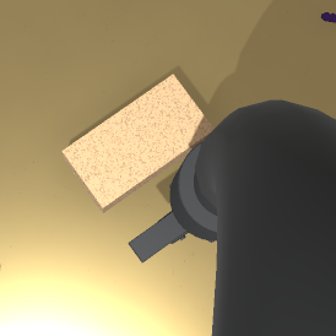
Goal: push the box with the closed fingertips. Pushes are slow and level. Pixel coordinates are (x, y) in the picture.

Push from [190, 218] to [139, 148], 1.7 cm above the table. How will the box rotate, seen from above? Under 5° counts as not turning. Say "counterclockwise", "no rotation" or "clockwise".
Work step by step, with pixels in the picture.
In the picture, it goes mostly up.
The center of mass is at [137, 145].
The push's line passes through the center of mass.
Pushing up, through the center of mass, slides it with almost no turn.
Answer: no rotation
